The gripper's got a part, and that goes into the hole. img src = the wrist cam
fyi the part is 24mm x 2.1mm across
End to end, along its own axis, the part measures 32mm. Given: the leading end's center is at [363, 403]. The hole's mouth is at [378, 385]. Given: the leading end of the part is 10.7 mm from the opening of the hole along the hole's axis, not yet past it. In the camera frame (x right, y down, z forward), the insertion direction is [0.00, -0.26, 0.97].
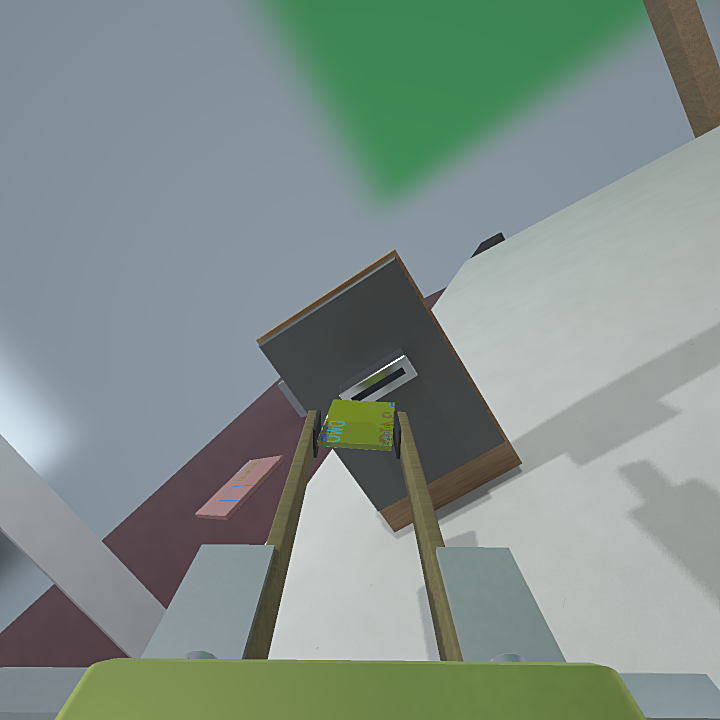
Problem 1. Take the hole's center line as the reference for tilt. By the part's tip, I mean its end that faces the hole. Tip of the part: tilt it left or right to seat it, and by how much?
Left by 6°
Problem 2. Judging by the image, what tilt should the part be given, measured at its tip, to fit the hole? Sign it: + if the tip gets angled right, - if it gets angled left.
-6°
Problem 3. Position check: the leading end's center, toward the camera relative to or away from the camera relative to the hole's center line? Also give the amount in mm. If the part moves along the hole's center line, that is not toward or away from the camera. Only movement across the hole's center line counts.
Away, 3.0 mm
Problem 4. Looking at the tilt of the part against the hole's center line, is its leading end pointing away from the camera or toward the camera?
Toward
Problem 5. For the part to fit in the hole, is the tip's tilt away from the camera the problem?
No
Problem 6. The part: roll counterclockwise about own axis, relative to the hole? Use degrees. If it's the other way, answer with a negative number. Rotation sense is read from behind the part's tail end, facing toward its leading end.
-33
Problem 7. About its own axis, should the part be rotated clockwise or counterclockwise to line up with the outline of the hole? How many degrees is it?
Counterclockwise, 33°
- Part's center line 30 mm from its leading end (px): [354, 442]
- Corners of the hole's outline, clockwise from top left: [350, 398], [402, 367], [406, 373], [354, 404]
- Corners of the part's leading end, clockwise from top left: [333, 399], [394, 402], [394, 407], [333, 404]
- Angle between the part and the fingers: 7°
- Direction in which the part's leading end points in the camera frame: [0.11, -0.32, 0.94]
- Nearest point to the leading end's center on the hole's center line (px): [379, 394]
